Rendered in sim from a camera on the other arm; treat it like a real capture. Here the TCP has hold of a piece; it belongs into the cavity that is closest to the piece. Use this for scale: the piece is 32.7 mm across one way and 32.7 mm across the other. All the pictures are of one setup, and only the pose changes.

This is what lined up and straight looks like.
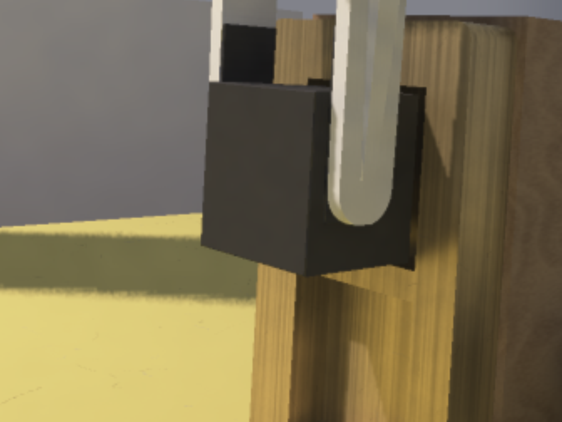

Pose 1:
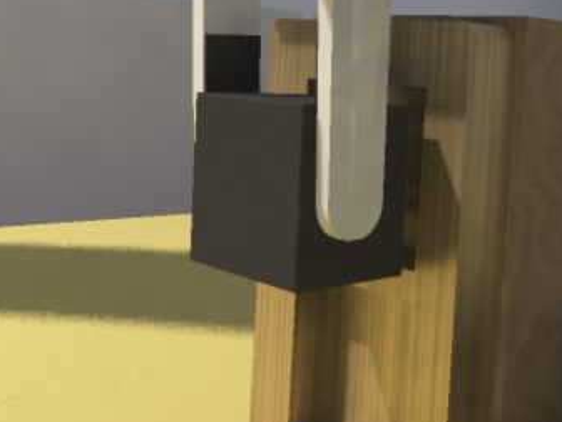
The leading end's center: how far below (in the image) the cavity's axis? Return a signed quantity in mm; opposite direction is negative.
2
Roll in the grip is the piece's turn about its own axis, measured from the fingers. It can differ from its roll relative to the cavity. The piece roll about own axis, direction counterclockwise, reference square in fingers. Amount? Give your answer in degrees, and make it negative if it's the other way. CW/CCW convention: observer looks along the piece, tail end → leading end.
0
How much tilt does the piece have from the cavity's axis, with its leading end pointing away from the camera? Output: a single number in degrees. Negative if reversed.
0
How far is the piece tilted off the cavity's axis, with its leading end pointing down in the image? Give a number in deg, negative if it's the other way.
-1
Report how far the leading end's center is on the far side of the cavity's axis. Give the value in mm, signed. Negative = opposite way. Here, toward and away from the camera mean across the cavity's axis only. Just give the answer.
-1
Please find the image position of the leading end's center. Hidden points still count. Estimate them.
(349,179)

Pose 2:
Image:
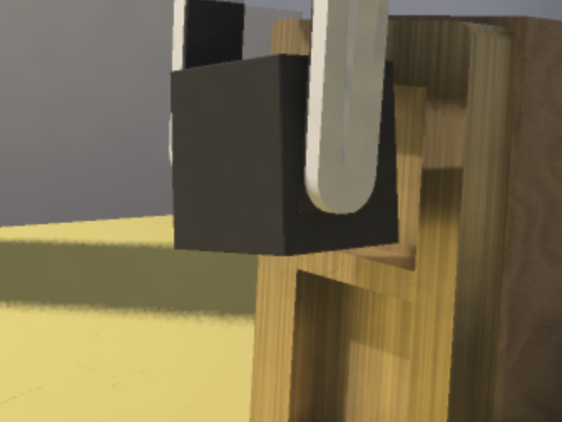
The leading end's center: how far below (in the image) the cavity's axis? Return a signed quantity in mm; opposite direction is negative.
-3
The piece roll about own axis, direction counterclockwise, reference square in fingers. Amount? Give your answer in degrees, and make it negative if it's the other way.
8
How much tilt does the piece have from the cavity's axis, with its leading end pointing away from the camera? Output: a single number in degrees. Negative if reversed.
0
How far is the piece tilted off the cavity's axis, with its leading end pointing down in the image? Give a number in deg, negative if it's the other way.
0
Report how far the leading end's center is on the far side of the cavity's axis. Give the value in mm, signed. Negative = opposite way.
-7
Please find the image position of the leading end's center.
(337,154)

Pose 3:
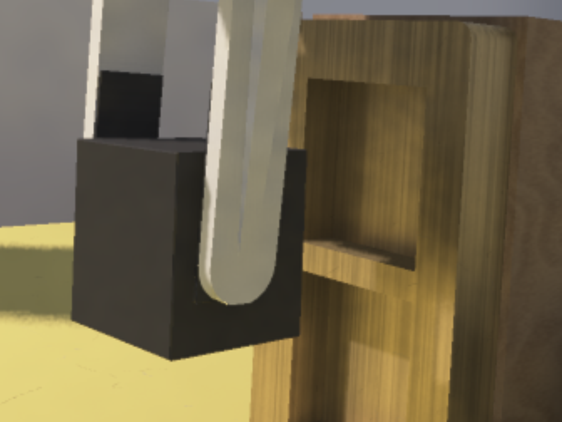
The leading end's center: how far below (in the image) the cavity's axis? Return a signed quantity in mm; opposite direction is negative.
11
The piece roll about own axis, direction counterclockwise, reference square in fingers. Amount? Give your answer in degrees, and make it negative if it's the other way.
2
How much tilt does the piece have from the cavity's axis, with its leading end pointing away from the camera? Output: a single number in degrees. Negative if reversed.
0
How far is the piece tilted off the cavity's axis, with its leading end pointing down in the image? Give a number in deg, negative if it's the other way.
0
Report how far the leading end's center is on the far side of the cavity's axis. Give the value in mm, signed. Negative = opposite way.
2
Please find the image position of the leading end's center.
(248,230)

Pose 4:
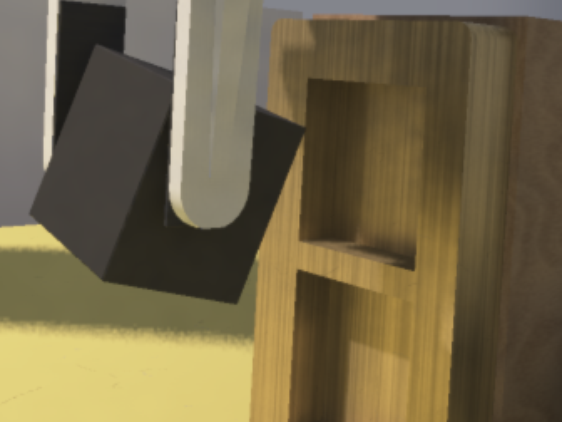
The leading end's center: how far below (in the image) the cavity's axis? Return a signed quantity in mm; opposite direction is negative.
3
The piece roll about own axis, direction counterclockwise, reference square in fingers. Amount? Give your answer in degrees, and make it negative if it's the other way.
-11
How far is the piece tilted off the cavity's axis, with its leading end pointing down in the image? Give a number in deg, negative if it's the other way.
15
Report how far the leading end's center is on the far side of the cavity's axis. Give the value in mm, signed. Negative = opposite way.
3
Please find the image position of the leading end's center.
(225,188)

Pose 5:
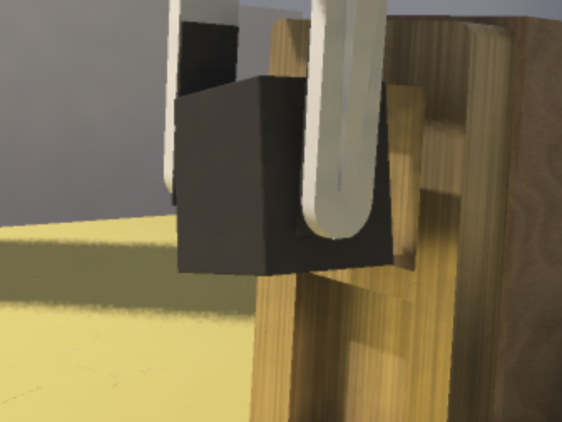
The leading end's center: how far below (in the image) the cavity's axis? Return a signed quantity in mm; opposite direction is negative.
1
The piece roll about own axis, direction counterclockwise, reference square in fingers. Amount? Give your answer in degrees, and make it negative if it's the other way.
10
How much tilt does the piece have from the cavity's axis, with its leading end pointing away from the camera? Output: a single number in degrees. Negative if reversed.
-7
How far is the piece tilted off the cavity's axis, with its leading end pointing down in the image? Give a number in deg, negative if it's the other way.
1
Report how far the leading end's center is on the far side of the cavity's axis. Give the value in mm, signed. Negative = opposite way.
-7
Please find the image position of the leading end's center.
(339,177)

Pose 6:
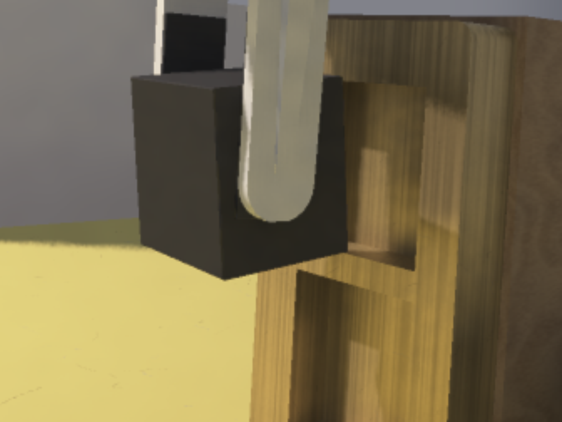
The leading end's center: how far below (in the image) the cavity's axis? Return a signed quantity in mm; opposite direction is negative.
-3
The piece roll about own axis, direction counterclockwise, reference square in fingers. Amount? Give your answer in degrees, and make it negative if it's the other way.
-1
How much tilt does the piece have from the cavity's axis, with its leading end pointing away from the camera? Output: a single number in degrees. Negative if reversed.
-7
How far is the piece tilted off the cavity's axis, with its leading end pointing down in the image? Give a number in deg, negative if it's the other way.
-6
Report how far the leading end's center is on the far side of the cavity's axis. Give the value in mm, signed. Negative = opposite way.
2
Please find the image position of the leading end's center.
(297,154)

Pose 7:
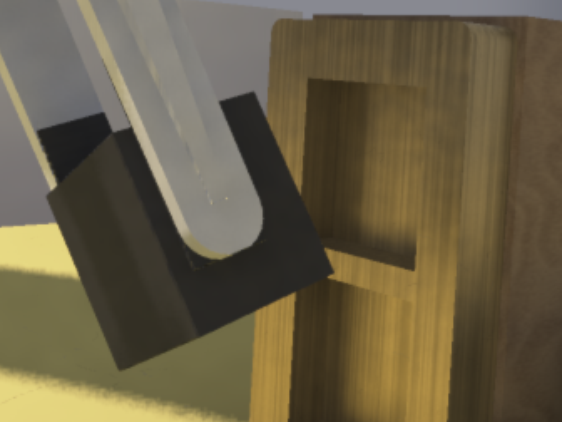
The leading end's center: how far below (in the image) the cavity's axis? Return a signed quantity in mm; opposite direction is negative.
6
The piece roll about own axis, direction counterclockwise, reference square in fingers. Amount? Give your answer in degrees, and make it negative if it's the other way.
0
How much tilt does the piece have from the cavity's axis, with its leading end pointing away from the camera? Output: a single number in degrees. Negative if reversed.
-4
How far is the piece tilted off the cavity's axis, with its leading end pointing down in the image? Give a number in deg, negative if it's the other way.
-15
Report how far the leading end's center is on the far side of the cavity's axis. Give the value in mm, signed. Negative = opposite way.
-7
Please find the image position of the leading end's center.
(250,208)
